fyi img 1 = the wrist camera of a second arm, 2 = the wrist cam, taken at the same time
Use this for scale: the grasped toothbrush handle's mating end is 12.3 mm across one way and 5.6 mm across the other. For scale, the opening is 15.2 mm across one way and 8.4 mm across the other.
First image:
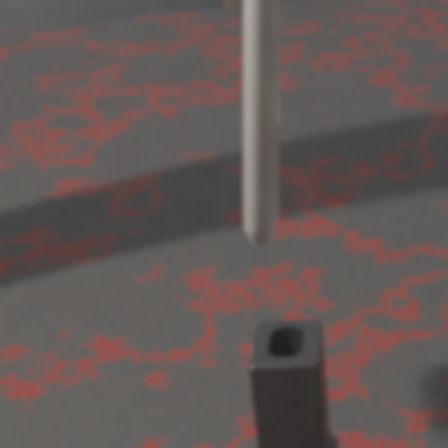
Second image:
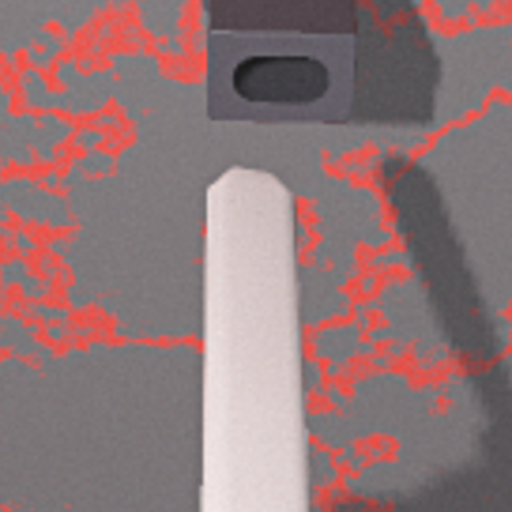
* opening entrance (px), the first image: (286, 341)
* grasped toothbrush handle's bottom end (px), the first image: (261, 239)
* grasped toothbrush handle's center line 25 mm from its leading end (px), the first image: (261, 133)
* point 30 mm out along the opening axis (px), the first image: (275, 227)
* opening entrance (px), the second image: (281, 79)
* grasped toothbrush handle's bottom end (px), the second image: (251, 179)
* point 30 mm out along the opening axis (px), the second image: (284, 200)
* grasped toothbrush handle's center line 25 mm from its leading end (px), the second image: (253, 315)
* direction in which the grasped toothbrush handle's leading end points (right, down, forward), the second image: [0.00, -0.76, 0.65]
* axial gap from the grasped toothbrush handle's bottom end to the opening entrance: 2.93 cm
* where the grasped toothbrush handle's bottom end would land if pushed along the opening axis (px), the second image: (251, 63)
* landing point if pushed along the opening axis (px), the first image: (272, 351)
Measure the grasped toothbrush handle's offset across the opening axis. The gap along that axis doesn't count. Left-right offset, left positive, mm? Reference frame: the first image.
3.5 mm
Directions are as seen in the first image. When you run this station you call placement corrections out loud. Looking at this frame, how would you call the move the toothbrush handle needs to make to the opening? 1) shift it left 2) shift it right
2
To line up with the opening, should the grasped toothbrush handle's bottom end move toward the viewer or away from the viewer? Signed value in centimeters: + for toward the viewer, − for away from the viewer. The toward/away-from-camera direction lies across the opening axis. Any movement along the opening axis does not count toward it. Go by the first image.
-0.43
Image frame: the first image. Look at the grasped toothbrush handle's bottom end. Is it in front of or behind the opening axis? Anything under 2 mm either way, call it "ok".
in front
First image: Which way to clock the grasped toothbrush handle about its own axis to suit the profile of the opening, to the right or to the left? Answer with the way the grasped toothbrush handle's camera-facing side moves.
right
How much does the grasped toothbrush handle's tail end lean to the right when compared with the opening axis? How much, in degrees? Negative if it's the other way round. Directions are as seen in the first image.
5
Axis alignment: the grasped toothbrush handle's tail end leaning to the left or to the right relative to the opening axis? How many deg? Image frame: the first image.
5° right
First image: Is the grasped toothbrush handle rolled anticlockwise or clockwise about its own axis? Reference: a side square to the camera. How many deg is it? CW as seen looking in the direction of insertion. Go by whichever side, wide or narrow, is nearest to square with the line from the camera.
17° clockwise
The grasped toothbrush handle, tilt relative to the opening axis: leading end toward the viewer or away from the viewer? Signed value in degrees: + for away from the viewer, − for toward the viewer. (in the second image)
-5
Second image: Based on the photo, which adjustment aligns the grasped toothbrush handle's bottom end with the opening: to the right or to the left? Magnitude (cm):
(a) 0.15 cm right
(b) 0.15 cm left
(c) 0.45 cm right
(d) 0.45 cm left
c
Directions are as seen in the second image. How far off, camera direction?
3.1 mm too close to the camera.
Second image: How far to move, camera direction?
3.1 mm away from the camera.
